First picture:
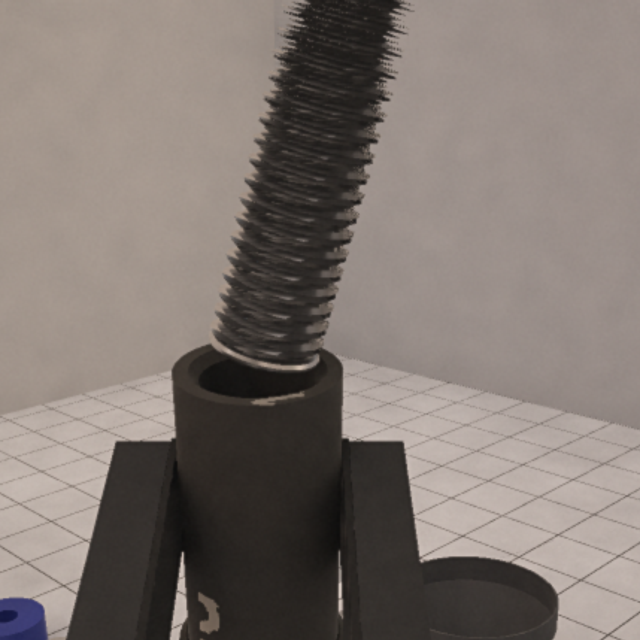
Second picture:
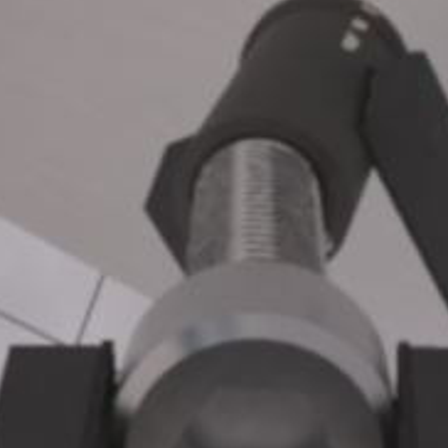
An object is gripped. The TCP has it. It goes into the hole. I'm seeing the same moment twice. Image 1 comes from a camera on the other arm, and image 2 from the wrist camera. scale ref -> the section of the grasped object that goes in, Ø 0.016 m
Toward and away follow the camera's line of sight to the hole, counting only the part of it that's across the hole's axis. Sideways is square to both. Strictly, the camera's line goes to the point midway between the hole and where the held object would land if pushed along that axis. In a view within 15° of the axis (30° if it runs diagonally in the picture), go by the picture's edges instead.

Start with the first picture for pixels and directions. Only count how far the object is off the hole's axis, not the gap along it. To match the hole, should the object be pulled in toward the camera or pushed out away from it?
Pulled in

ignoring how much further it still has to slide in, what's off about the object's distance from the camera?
it's too far

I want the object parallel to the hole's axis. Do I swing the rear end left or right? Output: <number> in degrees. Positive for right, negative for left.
-14

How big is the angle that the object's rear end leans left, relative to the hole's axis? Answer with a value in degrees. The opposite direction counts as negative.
-14

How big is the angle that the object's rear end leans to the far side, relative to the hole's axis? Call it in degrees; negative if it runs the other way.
1

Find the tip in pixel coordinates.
(262, 351)

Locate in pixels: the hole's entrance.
(257, 368)

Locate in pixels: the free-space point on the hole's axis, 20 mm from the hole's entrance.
(254, 224)

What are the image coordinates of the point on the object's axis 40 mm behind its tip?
(338, 49)

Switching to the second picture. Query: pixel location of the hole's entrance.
(260, 203)

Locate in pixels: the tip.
(257, 197)

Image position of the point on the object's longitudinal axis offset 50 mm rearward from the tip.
(256, 341)

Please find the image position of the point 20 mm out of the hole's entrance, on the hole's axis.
(225, 272)

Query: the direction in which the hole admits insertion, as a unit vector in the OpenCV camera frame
[0.17, -0.48, 0.86]

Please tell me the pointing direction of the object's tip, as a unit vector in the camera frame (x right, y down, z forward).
[-0.04, -0.37, 0.93]

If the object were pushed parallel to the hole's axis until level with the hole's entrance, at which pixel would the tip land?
(260, 191)

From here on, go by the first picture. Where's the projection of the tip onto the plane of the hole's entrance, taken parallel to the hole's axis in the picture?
(263, 364)

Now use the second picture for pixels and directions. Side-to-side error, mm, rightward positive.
-0.7 mm
